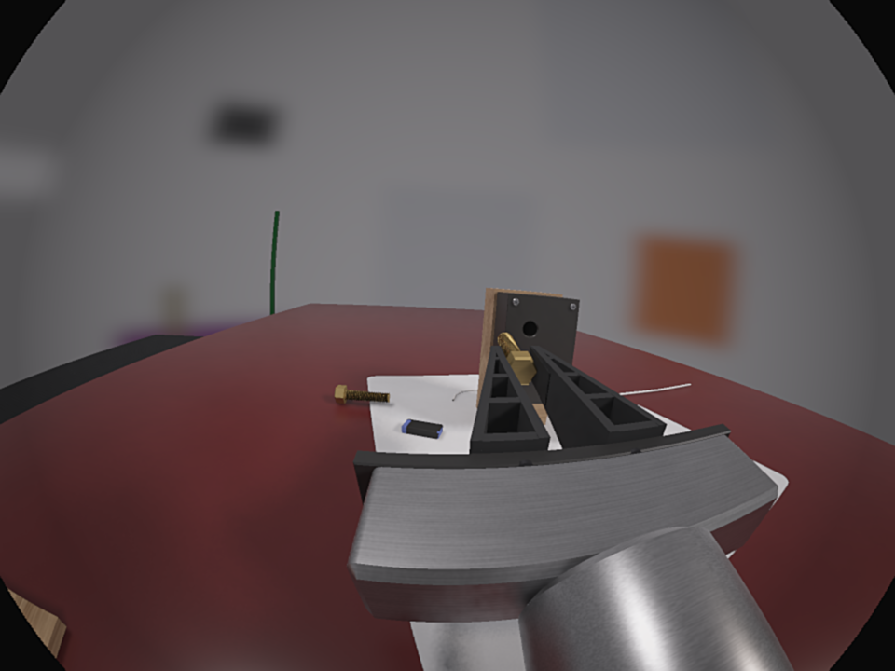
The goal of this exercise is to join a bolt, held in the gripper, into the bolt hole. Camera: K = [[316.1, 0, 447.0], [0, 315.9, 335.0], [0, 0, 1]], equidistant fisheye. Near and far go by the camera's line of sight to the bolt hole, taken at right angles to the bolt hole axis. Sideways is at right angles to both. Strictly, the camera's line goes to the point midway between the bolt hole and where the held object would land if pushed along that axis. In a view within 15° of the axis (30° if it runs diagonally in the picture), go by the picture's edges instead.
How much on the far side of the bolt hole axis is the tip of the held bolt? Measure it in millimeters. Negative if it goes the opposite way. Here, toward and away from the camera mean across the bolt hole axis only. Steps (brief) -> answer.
Tip at (504, 339), bolt hole at (530, 329)
Gap along the axis ≈ 7.7 mm
Pushed straight in, it lands at (502, 337)
Its miss has a component of 19.7 px closer to the camera
Scale that way ≈ 1.38 px/mm
Offset = 19.7 / 1.38 = 14.3 mm
Answer: -14.3

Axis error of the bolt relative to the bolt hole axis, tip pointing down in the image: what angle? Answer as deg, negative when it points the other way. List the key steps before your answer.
Tip at (504, 339)
50 mm back along its center line: (520, 370)
If it were straight, that would be at (526, 356)
The difference has a component of 14.3 px down in the image
At about 1.96 px/mm, that's 14.3 / 1.96 = 7.3 mm
Its tail end leans asin(7.3 / 50) = 8° that way, so its tip points up in the image
Answer: -8

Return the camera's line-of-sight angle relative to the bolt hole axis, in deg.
19

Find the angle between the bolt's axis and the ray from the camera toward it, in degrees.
21

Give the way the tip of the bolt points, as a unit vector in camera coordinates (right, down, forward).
[0.00, -0.30, 0.95]
